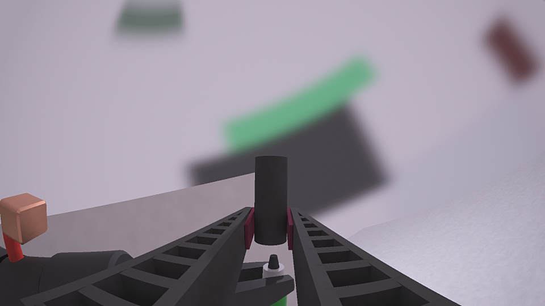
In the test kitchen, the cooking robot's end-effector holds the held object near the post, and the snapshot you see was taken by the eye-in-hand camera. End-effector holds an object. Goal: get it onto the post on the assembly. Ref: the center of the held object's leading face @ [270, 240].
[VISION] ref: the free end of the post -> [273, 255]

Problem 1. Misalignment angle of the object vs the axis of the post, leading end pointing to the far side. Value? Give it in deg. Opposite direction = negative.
-5
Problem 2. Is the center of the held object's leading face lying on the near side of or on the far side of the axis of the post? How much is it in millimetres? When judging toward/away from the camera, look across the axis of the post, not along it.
near side, 4 mm
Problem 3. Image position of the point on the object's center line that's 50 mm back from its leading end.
[271, 158]
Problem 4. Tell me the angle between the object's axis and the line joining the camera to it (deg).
73°
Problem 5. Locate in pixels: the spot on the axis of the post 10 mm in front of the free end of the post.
[273, 241]
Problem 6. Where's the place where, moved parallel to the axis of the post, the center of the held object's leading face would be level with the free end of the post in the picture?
[270, 258]
